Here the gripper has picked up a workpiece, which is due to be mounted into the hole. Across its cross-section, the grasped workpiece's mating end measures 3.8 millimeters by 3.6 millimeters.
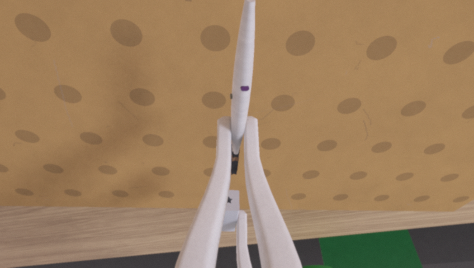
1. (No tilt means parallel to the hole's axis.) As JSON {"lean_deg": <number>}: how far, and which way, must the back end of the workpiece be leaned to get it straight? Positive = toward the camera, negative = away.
{"lean_deg": 9}

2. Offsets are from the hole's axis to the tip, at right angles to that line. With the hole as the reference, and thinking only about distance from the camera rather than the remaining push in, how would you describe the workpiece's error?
Further from the camera than the target

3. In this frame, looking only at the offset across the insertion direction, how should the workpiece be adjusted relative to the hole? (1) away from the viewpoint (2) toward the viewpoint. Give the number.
2
